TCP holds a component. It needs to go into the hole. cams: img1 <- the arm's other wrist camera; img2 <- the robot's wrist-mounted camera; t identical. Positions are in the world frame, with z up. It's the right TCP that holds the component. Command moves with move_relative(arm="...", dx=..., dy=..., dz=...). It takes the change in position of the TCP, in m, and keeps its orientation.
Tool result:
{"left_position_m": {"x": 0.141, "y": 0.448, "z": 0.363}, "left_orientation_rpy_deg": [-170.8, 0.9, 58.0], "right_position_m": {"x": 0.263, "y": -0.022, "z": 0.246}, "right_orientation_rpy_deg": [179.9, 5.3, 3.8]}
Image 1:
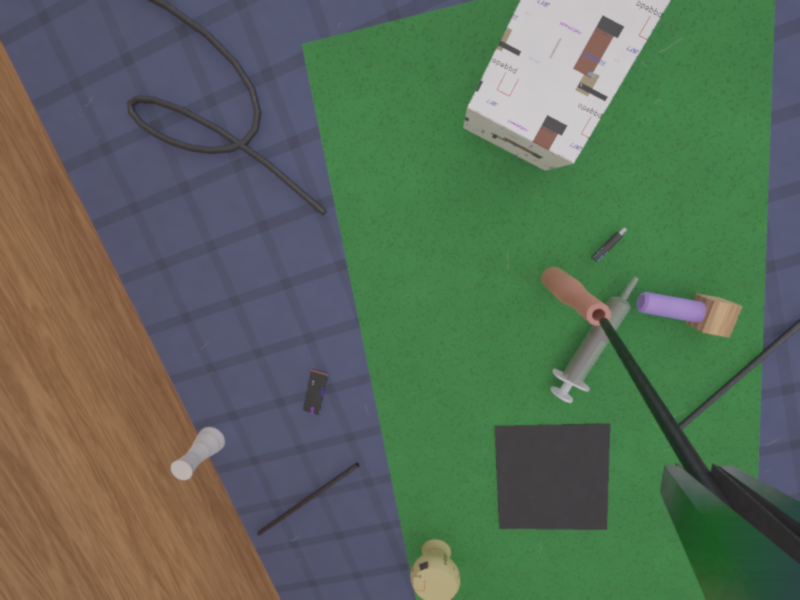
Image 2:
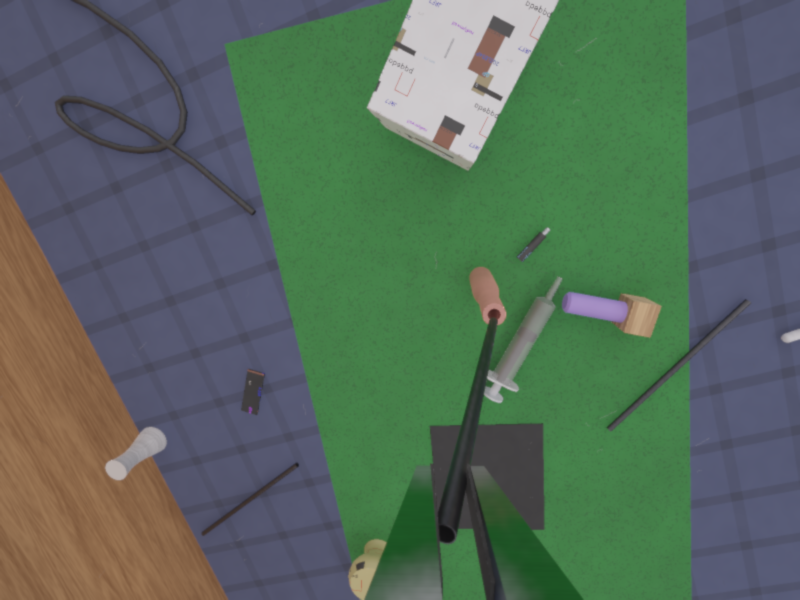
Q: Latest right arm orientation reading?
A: [179.9, 5.3, 3.8]
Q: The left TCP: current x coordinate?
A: 0.141
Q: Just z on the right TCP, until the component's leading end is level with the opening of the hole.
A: move_relative(arm="right", dx=0.000, dy=0.000, dz=-0.013)
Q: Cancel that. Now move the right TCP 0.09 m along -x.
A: move_relative(arm="right", dx=-0.090, dy=0.000, dz=0.000)
